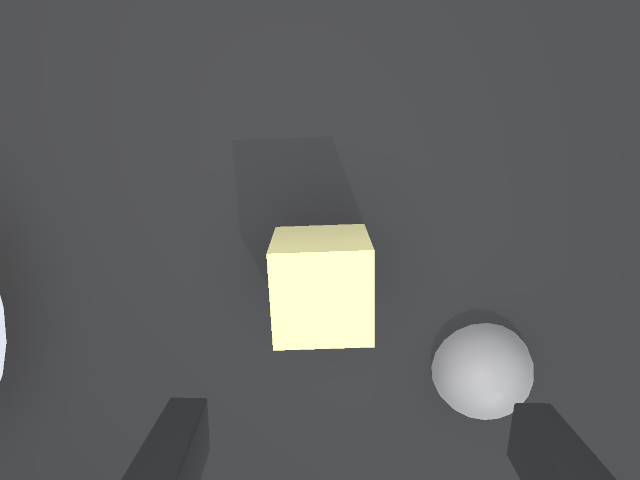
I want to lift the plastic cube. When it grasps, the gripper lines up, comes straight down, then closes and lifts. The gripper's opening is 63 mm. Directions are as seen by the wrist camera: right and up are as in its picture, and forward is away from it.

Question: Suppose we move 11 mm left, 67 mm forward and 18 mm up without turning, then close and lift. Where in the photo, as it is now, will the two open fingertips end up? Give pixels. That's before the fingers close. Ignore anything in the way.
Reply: (223, 298) and (402, 301)

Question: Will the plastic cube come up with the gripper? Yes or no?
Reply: No
